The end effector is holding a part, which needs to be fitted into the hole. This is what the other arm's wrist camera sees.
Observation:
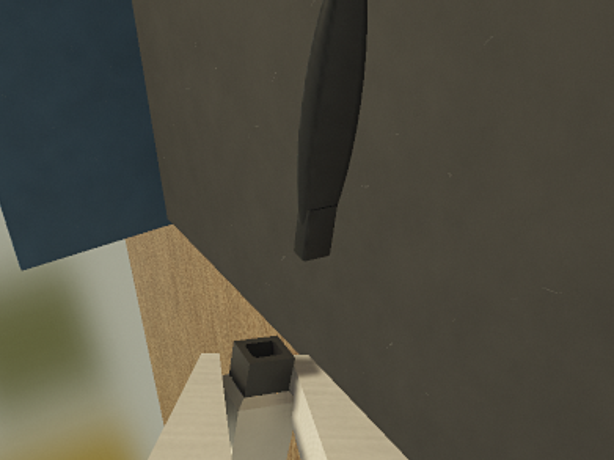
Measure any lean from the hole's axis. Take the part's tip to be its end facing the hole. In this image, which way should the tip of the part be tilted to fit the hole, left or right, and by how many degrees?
Left, 3 degrees
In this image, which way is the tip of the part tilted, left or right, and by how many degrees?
Right, 3 degrees
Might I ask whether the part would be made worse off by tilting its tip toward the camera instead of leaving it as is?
No
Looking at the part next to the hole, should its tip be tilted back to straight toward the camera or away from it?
Its tip should be tilted back toward the camera.
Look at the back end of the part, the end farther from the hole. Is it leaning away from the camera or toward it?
Toward it
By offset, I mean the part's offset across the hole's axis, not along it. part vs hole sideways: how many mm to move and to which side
4.7 mm, left
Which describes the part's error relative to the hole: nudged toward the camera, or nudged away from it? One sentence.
It's nudged away from the camera.
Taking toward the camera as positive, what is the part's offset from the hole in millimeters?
-6.8 mm
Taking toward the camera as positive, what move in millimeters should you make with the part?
6.8 mm
